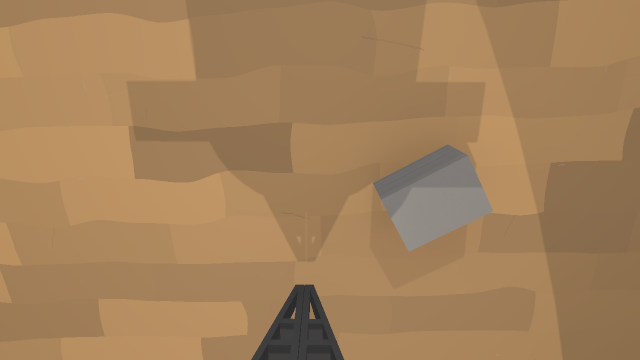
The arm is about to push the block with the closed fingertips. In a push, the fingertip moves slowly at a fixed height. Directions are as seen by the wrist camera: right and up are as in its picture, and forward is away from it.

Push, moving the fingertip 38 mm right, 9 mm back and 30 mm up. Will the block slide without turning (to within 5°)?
Yes.

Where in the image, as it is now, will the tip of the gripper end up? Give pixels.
(407, 215)

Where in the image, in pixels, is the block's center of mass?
(428, 196)
